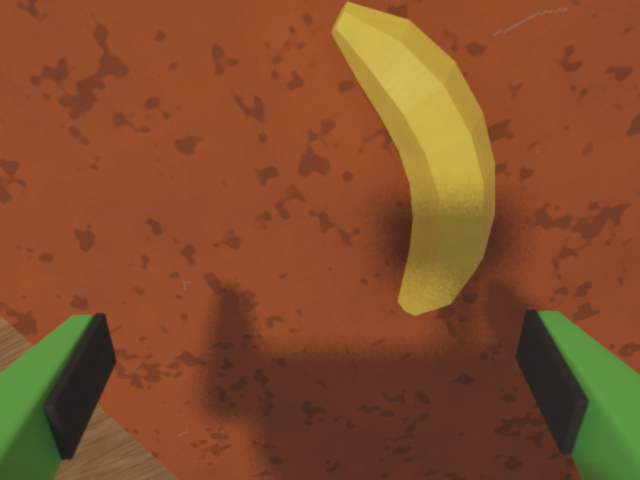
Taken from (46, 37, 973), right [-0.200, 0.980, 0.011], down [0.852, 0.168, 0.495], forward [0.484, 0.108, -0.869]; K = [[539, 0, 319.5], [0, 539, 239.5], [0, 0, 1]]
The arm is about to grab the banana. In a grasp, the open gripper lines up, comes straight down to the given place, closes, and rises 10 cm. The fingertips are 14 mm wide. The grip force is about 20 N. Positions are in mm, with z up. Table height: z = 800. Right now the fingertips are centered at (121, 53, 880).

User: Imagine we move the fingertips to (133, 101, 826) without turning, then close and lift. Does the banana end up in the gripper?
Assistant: No.

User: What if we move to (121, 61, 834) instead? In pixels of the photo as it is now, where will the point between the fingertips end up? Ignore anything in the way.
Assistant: (340, 238)

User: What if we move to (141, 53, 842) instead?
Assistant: (303, 301)
